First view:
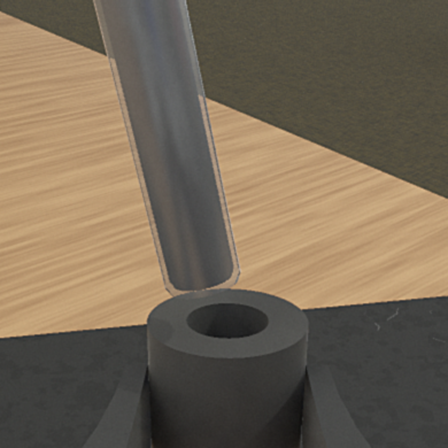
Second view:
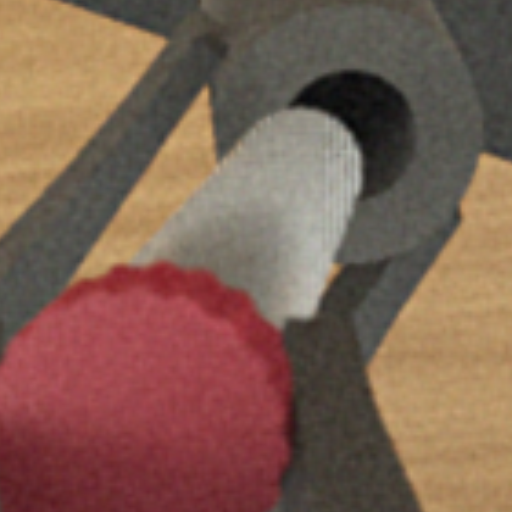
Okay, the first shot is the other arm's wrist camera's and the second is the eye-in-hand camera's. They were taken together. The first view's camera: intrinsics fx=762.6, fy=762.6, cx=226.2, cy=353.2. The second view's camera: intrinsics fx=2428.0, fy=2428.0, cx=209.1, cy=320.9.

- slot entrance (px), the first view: (227, 320)
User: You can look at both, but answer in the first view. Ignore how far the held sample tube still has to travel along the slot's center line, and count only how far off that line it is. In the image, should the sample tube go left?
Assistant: No
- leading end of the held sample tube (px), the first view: (204, 285)
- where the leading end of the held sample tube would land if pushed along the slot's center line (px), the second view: (294, 147)
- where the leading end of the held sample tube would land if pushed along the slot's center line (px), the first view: (204, 330)
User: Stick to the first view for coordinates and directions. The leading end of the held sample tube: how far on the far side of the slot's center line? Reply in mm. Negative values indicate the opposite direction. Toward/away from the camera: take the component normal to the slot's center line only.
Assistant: -3
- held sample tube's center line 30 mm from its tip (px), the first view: (152, 57)
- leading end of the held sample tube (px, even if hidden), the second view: (299, 170)
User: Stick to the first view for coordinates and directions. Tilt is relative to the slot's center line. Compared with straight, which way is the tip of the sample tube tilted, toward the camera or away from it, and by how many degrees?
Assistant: Toward the camera, 4°
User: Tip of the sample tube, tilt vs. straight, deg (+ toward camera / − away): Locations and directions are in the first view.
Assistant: 4°
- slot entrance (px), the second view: (348, 136)
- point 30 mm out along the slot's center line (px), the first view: (230, 107)
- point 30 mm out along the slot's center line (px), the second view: (381, 244)
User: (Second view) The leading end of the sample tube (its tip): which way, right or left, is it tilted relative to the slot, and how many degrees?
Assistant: Right, 5°
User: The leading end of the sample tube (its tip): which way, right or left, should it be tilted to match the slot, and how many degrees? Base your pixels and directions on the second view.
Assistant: Left, 5°
